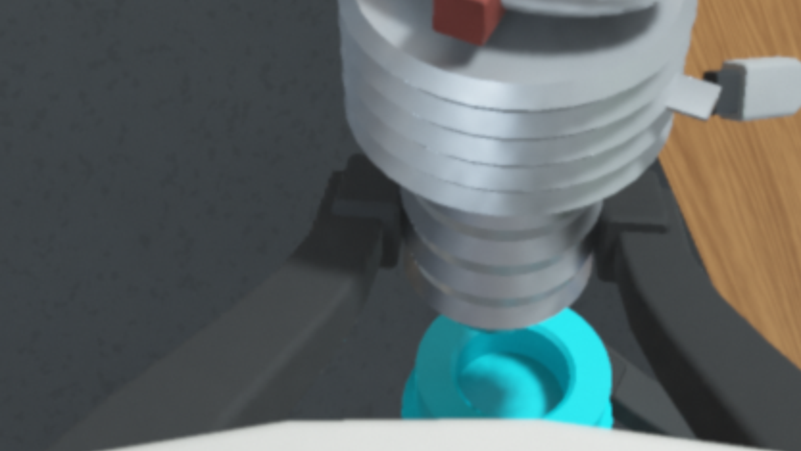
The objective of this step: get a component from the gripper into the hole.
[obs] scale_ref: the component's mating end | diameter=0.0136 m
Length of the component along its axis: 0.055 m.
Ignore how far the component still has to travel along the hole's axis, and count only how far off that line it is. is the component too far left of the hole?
yes
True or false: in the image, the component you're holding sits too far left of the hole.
True
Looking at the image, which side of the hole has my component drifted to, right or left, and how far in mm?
Left, 3.7 mm
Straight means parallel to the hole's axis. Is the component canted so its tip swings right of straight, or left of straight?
Right
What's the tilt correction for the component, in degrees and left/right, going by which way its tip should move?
2° left
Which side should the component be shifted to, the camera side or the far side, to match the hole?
The camera side, 1.8 mm.
